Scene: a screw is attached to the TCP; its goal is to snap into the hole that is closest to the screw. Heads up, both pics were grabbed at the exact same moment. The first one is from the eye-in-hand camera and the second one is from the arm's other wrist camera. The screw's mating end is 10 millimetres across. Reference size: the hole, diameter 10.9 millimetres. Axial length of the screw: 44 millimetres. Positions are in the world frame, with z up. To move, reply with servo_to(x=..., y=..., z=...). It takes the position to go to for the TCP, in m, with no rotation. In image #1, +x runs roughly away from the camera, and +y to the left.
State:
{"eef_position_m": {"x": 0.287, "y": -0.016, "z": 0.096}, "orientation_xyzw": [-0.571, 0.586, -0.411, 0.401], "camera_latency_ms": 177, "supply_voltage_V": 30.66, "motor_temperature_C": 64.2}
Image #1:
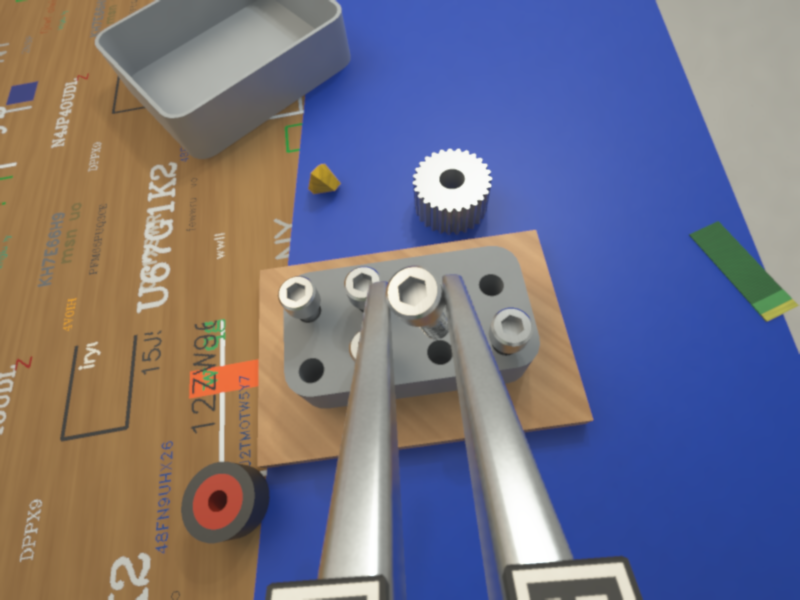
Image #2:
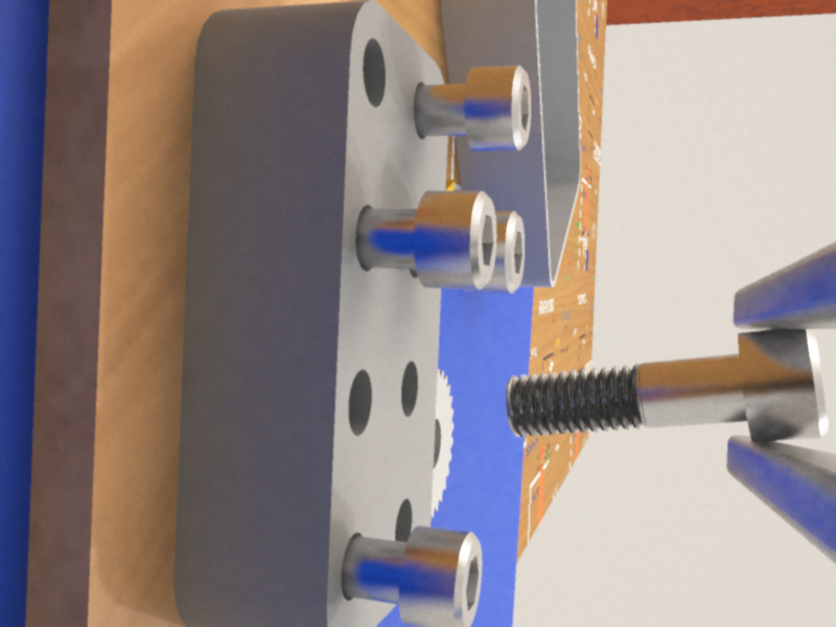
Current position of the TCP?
{"x": 0.287, "y": -0.016, "z": 0.096}
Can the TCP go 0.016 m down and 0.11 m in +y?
servo_to(x=0.287, y=0.094, z=0.080)
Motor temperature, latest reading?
64.2 C
